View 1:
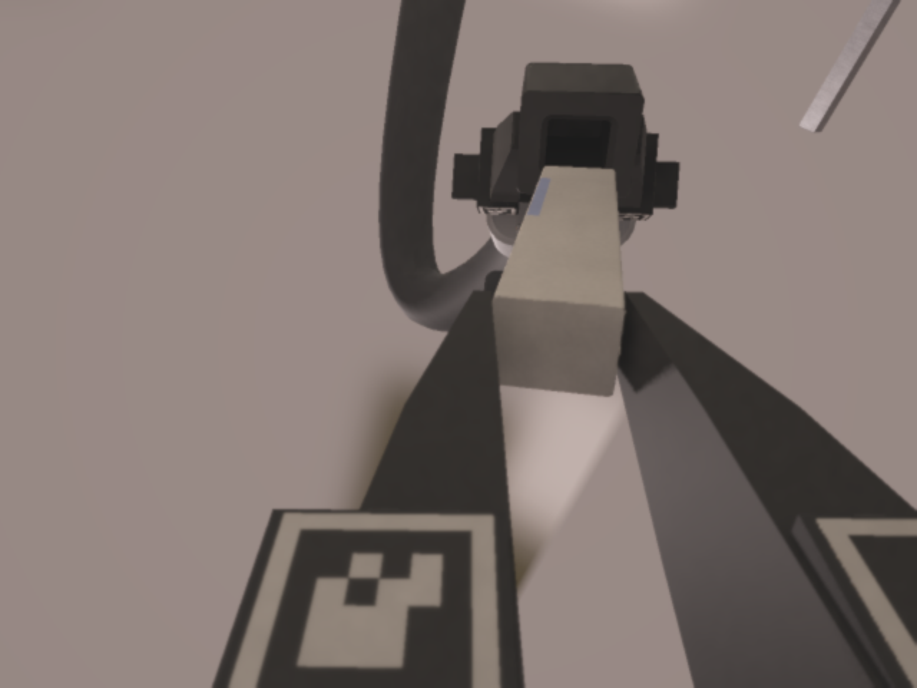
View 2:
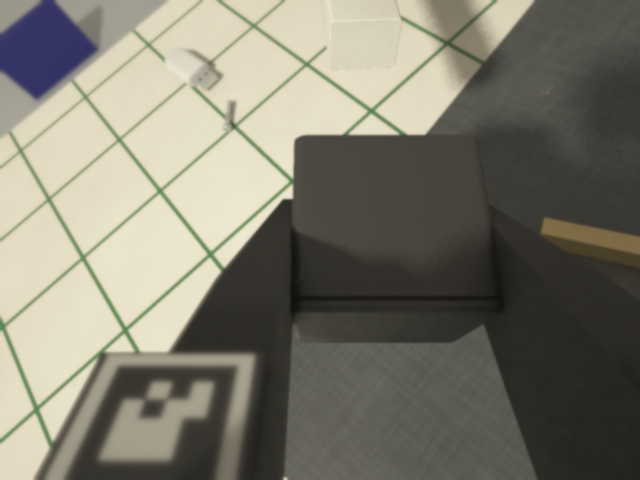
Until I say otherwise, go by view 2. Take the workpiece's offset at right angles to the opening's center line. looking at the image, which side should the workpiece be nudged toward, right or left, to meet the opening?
right

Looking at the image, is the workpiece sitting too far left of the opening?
Yes

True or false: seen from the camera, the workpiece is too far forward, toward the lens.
False

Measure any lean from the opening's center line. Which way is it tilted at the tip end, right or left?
right

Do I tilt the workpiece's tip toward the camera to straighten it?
No.
